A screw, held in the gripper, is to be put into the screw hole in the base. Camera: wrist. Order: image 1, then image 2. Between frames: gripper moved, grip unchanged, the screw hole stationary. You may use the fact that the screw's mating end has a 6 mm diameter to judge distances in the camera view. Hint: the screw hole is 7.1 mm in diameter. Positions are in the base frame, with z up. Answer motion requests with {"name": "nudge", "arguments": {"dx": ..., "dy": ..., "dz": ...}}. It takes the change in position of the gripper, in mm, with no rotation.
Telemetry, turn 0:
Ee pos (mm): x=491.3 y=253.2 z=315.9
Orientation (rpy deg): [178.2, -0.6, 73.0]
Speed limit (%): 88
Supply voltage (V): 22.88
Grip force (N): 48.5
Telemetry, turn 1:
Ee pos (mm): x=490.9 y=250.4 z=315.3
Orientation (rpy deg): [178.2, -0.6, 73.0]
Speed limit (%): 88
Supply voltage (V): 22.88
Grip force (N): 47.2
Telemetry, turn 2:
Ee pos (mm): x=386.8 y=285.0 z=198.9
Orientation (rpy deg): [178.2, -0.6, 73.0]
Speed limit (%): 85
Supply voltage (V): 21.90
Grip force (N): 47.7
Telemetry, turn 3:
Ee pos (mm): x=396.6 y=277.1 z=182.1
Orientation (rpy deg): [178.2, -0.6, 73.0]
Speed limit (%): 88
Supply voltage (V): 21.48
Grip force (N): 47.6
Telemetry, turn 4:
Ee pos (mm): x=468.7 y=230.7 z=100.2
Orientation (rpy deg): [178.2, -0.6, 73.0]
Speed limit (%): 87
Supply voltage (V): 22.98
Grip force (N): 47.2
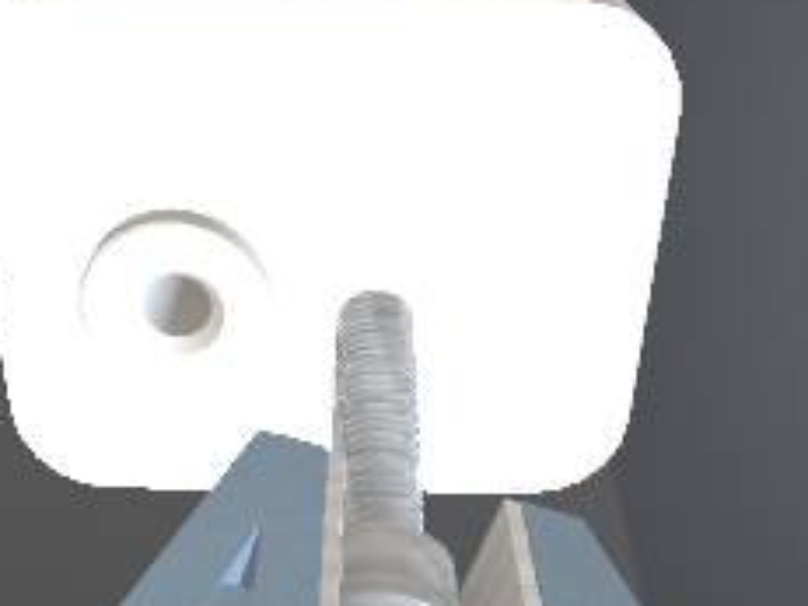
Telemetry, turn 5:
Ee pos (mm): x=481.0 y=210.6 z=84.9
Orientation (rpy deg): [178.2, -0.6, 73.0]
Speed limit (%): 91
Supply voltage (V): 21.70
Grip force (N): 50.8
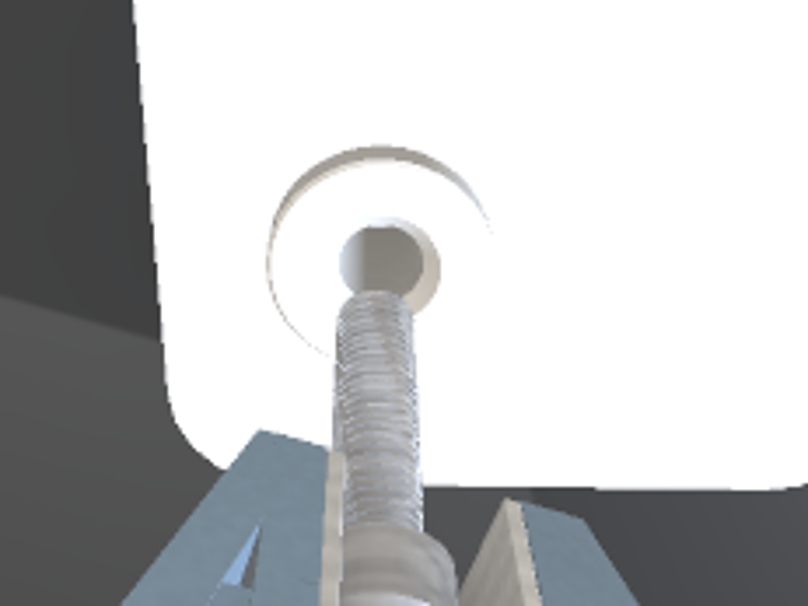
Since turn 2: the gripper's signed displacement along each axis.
x=94.2 y=-74.4 z=-114.0

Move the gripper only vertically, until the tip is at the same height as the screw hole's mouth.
{"name": "nudge", "arguments": {"dx": 0.0, "dy": 0.0, "dz": -7.5}}
